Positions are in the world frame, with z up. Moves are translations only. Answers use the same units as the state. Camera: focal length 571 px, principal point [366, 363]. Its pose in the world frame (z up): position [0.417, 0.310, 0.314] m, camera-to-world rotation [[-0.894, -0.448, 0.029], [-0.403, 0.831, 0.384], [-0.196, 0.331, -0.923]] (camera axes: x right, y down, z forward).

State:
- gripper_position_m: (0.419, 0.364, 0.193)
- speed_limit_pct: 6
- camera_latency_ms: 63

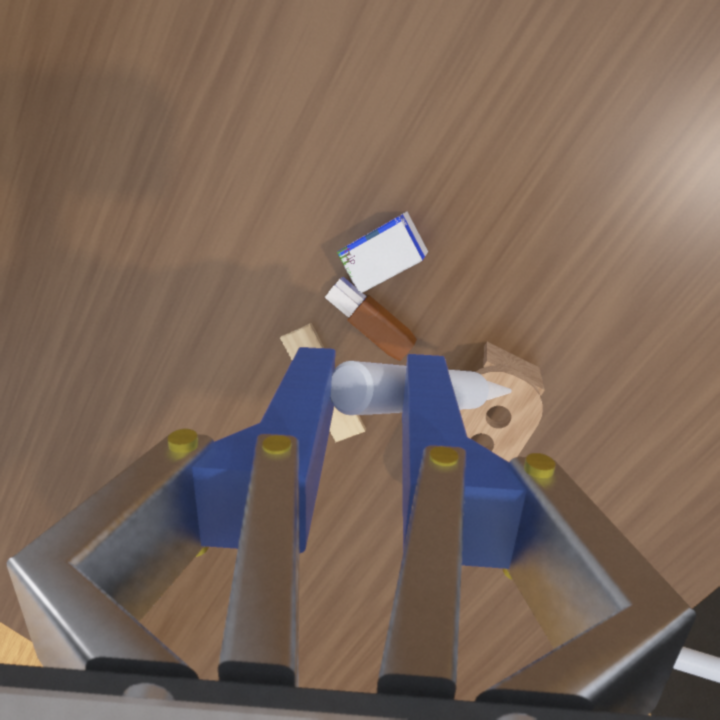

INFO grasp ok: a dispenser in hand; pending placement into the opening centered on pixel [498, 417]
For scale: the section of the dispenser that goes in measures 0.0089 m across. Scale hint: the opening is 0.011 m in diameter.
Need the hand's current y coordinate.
0.364
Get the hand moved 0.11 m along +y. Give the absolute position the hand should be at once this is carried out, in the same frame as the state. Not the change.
(0.419, 0.474, 0.193)
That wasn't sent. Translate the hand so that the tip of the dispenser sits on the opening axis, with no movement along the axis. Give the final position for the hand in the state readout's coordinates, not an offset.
(0.411, 0.386, 0.193)
